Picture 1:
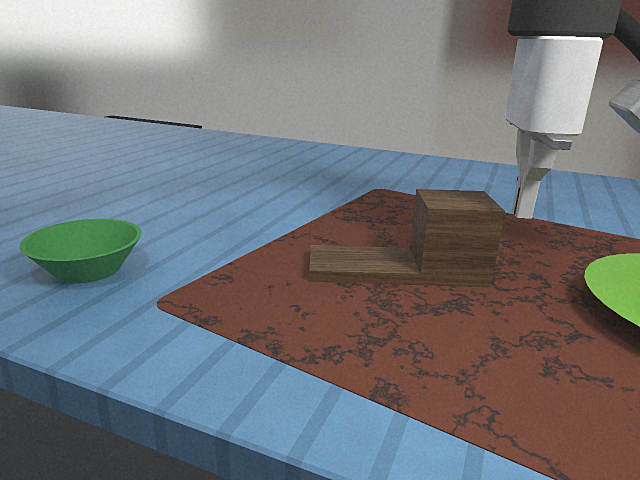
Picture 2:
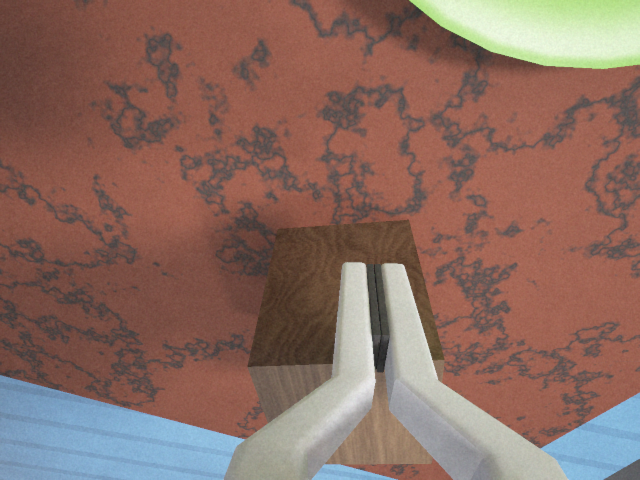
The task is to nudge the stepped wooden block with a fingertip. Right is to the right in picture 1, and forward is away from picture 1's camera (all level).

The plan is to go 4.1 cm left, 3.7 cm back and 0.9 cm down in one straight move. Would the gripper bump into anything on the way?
Yes.
